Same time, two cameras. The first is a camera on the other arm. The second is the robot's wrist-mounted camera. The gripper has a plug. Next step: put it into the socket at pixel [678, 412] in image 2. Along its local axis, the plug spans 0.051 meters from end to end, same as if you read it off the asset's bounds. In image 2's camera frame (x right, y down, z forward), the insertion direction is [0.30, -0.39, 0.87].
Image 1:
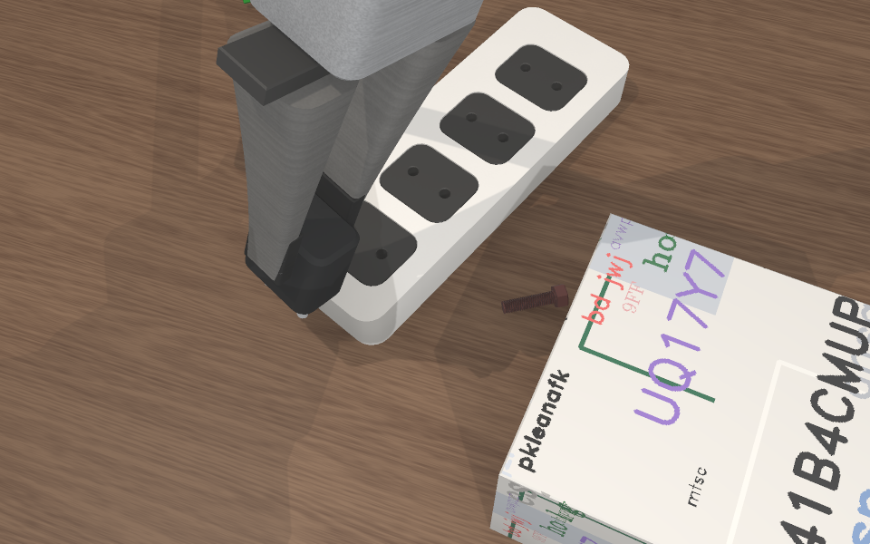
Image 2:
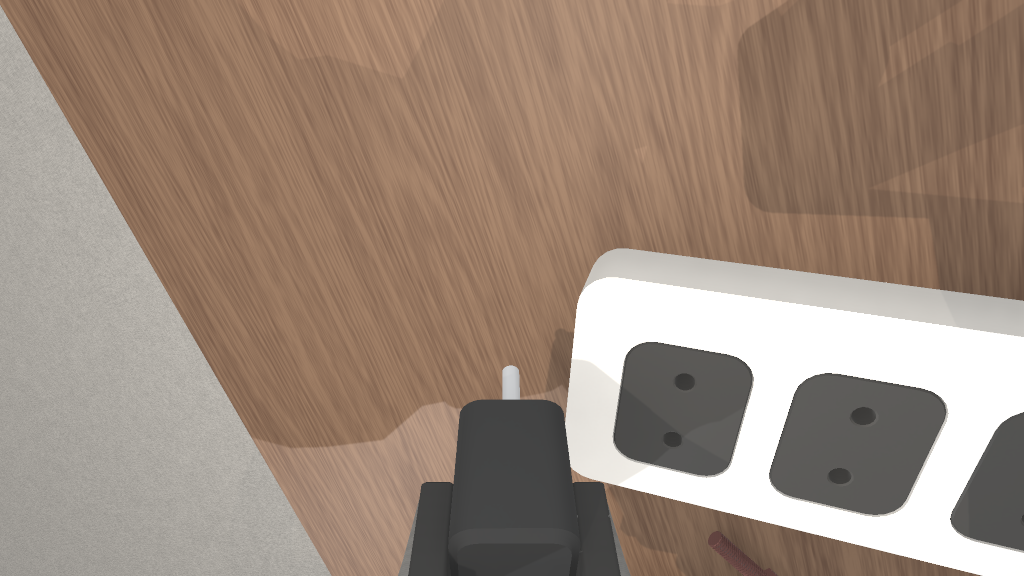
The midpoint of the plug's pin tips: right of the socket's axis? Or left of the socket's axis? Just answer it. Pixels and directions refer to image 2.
left
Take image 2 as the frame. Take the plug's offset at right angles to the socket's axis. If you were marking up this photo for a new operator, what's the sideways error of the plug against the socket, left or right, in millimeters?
Left, 44.0 mm
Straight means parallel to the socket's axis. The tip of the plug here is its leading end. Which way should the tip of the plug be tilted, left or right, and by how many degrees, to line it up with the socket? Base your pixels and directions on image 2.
Right, 19 degrees
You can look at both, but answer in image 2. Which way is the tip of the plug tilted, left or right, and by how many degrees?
Left, 19 degrees
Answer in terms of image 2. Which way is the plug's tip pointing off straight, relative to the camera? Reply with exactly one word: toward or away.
toward
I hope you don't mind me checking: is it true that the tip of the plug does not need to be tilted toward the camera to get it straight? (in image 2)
Yes
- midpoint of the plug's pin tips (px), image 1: (285, 298)
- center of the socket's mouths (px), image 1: (365, 241)
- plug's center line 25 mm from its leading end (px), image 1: (296, 262)
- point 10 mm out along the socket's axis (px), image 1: (363, 228)
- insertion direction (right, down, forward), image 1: [0.02, 0.50, 0.87]
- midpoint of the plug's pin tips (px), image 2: (510, 396)
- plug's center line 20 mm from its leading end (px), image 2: (511, 456)
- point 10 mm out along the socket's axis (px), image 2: (677, 435)
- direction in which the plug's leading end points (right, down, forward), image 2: [-0.01, -0.57, 0.82]
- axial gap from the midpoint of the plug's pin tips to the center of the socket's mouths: 9.7 mm
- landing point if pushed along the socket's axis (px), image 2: (520, 377)
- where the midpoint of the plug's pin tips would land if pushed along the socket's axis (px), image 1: (290, 309)
